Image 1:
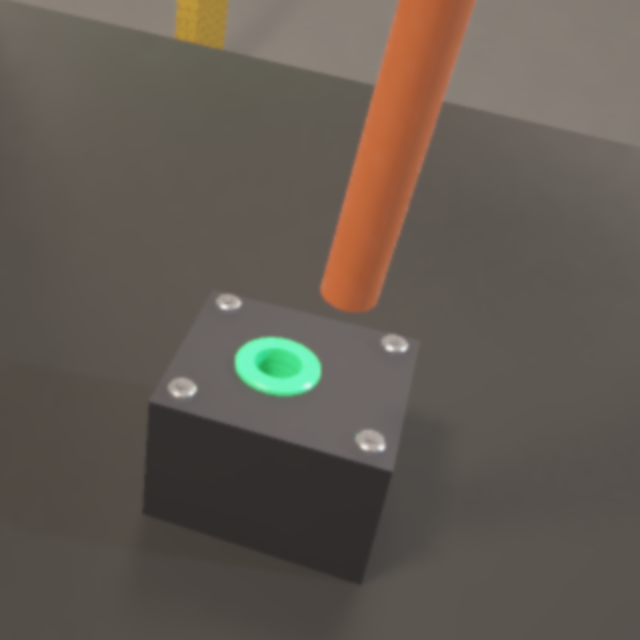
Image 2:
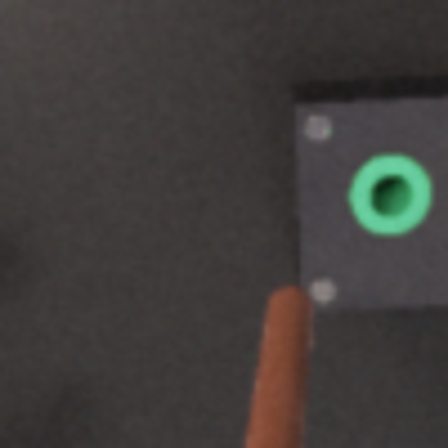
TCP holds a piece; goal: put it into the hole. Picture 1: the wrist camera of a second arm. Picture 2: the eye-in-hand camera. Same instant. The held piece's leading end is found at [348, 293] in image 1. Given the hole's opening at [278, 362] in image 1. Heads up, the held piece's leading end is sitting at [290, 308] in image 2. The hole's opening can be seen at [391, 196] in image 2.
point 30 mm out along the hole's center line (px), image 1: [296, 249]
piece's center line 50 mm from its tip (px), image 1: [431, 16]
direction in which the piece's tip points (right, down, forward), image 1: [-0.08, 0.76, 0.64]
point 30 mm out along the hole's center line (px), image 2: [406, 228]
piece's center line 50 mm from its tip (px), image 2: [277, 416]
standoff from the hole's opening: 39.5 mm
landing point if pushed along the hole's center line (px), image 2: [284, 256]
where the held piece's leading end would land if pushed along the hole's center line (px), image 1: [315, 458]

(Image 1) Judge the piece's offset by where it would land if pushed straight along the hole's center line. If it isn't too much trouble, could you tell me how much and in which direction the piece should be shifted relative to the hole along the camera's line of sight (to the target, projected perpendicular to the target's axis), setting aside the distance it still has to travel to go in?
27.6 mm away from the camera

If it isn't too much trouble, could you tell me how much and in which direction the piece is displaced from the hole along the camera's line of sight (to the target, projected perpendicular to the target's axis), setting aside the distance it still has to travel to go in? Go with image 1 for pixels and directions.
27.6 mm toward the camera

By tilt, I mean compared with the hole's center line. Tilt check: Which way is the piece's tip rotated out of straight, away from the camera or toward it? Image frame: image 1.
The tip is rotated 5° away from the camera.

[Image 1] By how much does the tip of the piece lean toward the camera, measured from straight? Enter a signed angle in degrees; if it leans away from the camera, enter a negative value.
-5°

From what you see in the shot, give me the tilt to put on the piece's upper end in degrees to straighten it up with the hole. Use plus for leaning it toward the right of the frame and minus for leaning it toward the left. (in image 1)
-4°

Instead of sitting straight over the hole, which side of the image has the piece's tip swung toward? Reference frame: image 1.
Left
